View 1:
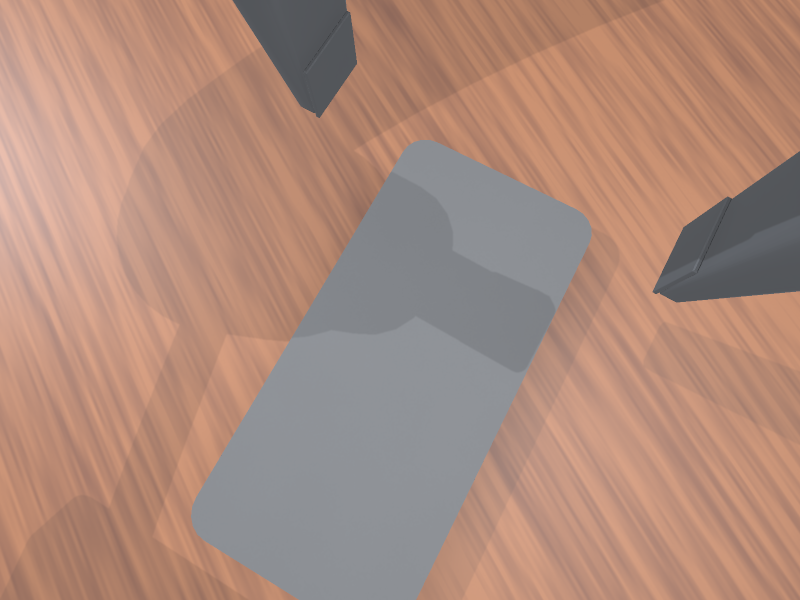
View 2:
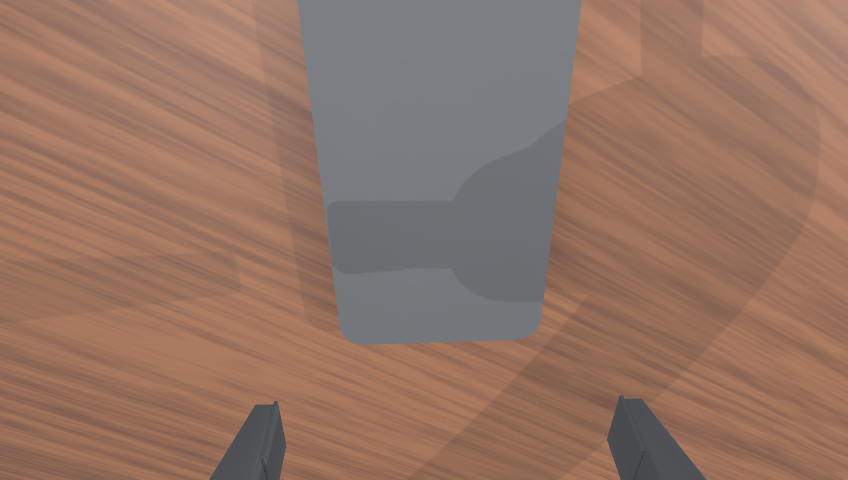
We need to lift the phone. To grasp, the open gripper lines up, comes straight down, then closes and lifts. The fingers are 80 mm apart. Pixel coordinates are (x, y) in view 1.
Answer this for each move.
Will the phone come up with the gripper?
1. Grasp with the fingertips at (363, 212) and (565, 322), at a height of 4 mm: Yes.
